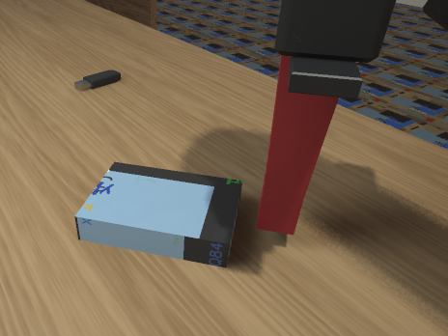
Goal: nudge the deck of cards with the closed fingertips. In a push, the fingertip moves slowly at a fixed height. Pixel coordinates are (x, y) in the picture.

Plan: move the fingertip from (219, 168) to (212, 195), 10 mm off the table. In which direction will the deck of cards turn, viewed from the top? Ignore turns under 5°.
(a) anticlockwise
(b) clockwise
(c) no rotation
b
